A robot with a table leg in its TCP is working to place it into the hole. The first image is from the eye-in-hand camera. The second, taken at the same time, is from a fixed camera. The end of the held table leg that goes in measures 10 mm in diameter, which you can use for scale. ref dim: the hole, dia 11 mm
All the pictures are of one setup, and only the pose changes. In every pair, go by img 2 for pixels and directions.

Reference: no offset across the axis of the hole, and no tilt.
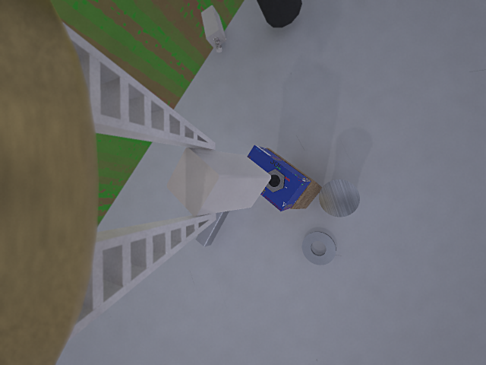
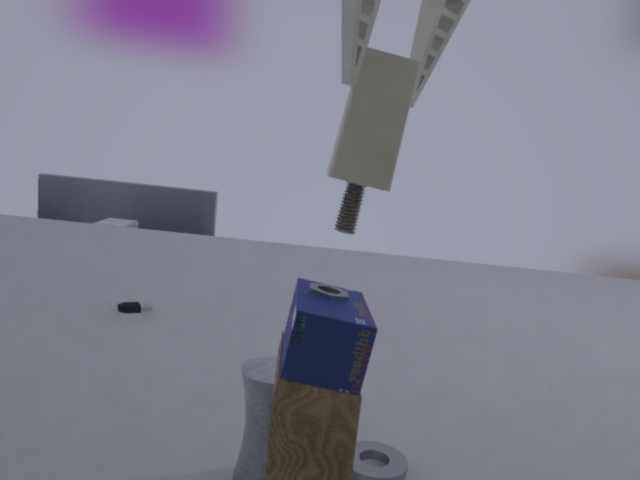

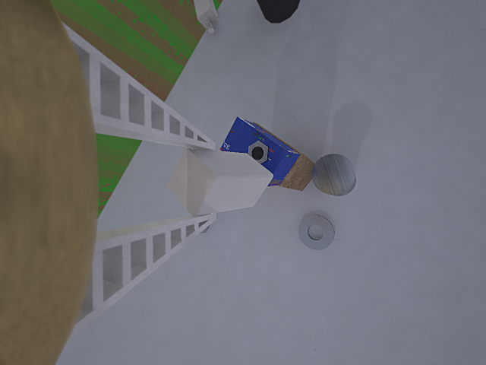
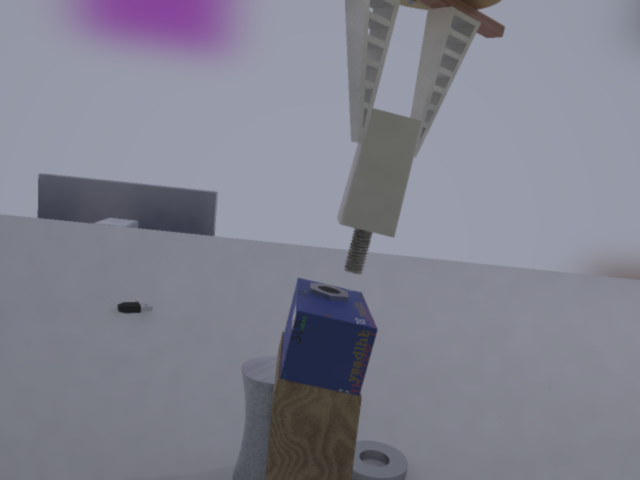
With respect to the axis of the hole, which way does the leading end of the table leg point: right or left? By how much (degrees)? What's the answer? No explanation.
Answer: 0 degrees
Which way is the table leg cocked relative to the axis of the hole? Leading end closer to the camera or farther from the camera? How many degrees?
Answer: 0 degrees
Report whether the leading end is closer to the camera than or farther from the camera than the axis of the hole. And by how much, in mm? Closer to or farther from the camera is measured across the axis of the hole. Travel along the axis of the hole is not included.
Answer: 20.9 mm farther
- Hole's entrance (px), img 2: [329, 289]
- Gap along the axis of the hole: 7.0 mm
